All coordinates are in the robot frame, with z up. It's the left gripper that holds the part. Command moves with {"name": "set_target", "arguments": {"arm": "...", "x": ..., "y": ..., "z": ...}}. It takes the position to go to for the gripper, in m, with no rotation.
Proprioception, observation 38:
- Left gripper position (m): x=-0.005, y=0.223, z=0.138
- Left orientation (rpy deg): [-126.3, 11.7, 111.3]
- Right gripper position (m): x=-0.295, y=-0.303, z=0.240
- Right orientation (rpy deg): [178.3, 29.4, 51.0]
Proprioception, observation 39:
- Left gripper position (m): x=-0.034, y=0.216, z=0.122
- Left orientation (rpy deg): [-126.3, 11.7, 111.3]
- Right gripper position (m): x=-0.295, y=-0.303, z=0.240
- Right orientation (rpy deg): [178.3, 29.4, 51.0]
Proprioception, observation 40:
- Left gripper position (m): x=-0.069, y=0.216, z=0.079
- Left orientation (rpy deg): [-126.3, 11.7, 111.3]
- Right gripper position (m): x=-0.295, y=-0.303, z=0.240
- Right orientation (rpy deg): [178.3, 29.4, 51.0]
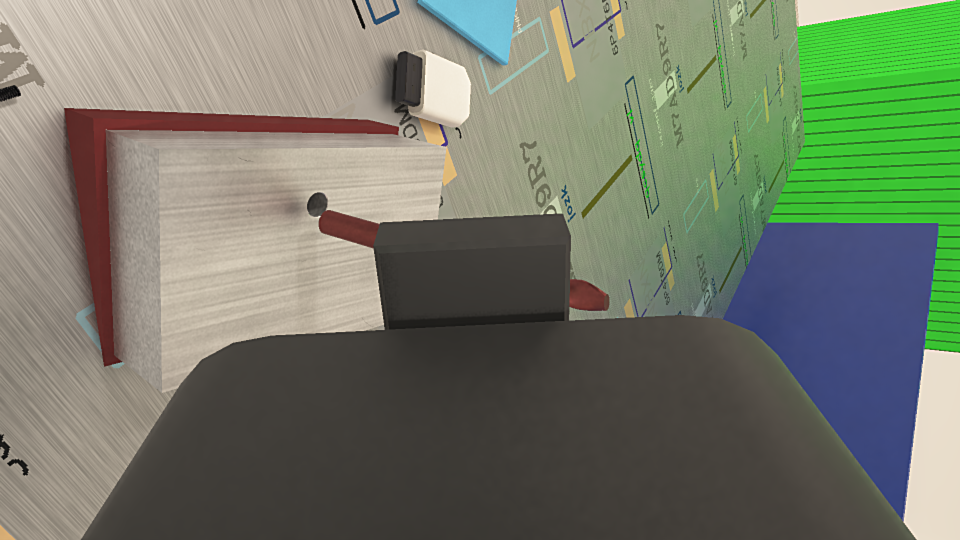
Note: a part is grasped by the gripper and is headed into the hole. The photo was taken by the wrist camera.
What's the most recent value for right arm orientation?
[178.3, 29.4, 51.0]
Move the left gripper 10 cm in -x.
{"name": "set_target", "arguments": {"arm": "left", "x": -0.169, "y": 0.216, "z": 0.079}}
